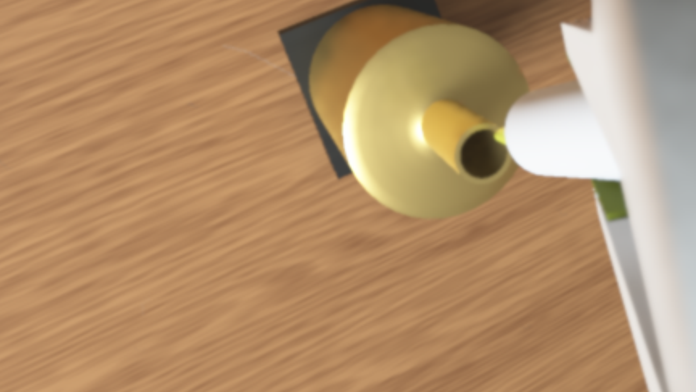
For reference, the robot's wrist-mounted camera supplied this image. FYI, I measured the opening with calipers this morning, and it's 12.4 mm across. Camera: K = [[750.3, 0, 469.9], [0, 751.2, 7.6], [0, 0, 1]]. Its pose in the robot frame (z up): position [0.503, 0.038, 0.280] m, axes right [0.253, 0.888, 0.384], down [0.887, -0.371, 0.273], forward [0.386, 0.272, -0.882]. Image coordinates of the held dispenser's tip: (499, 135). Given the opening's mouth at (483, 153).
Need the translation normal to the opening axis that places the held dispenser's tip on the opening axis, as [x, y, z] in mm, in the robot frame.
[4.0, -4.2, 0.9]
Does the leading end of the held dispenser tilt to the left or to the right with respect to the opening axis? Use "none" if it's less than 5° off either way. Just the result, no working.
none
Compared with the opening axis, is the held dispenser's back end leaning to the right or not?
No
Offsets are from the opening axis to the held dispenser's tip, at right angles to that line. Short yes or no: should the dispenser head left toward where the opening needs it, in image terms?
Yes
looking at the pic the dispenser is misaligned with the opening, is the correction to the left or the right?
to the left
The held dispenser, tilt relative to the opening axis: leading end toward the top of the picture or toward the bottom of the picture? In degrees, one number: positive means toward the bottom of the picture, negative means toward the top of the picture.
15.1
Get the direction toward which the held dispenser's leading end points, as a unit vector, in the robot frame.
[0.47, -0.04, -0.88]
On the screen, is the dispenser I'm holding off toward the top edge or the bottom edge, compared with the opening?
top
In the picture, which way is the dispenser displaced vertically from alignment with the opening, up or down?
Up
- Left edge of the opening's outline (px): (459, 156)
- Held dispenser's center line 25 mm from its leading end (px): (533, 132)
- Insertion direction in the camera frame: [-0.32, -0.07, 0.94]
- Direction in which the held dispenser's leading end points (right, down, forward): [-0.25, 0.19, 0.95]
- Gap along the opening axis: 4 mm
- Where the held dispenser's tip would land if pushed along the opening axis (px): (493, 131)
